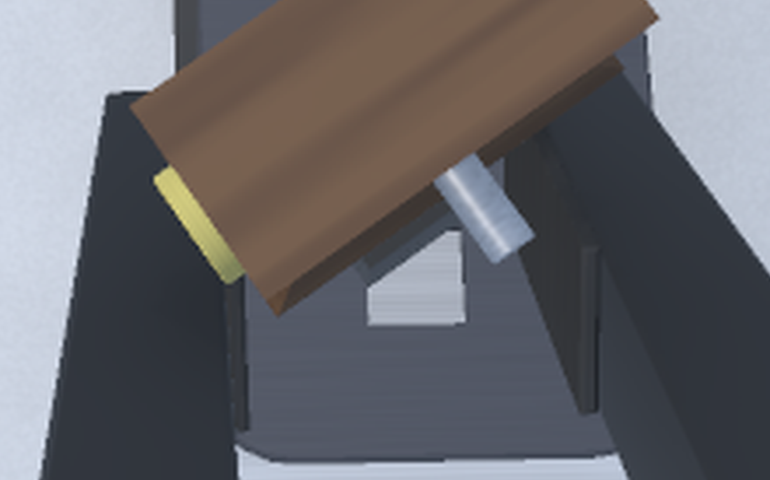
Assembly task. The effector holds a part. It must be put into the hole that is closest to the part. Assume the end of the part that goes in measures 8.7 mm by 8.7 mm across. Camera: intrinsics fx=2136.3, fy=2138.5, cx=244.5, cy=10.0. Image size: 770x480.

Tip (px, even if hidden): (381, 206)
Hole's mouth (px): (415, 275)
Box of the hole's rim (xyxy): [364, 226, 467, 325]
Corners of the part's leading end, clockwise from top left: (304, 193), (394, 130), (459, 219), (369, 284)
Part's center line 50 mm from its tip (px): (390, 101)
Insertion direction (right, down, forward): [-0.01, 0.34, 0.94]
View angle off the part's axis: 6°
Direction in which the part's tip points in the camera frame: [0.05, 0.20, 0.98]
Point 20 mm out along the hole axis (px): (435, 222)
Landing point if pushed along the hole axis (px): (350, 325)
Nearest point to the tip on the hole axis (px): (463, 144)

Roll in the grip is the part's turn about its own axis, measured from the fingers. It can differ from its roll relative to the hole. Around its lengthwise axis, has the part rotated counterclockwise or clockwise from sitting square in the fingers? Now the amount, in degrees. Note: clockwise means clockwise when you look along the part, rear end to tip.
Counterclockwise, 32°

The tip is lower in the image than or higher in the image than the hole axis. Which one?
Lower

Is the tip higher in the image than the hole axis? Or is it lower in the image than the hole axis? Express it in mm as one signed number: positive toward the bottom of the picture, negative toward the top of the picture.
4.8

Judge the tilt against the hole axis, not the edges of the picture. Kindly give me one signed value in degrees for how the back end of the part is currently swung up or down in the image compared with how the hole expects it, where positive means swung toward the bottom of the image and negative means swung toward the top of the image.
+9°

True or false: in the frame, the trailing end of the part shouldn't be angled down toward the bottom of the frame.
True

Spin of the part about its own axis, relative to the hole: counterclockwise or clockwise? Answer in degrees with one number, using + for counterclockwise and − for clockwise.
34

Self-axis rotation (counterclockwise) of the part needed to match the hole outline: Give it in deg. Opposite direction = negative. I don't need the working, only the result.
-34

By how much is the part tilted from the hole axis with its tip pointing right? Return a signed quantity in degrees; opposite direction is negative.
3

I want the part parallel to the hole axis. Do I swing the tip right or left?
Left
